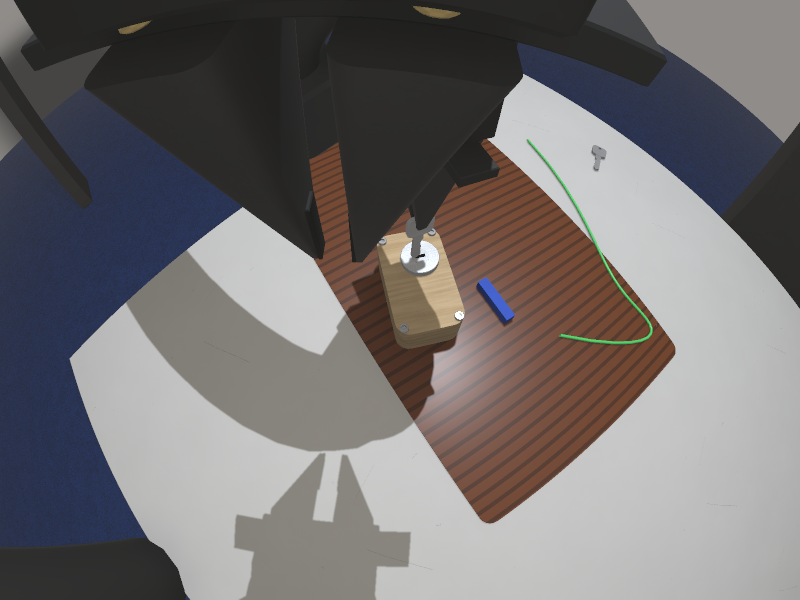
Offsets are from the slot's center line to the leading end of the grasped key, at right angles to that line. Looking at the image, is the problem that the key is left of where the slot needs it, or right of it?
It's left of it.
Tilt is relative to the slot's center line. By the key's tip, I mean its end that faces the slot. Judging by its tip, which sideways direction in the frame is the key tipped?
Left
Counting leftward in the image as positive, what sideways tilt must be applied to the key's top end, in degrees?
2.7°
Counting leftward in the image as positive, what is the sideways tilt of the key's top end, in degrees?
-2.7°
